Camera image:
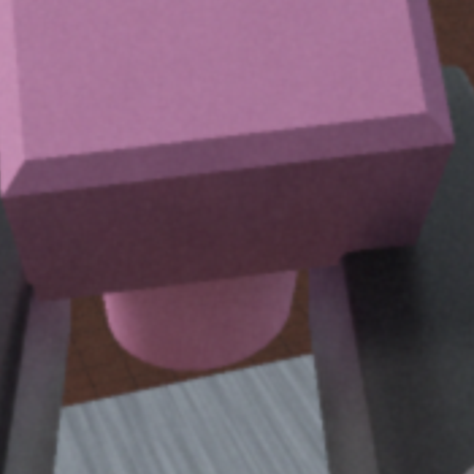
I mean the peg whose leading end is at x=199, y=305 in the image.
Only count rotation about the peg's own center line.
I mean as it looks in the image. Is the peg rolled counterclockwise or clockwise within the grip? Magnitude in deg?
counterclockwise, 6 degrees
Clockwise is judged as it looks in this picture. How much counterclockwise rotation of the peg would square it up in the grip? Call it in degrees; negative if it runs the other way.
-6
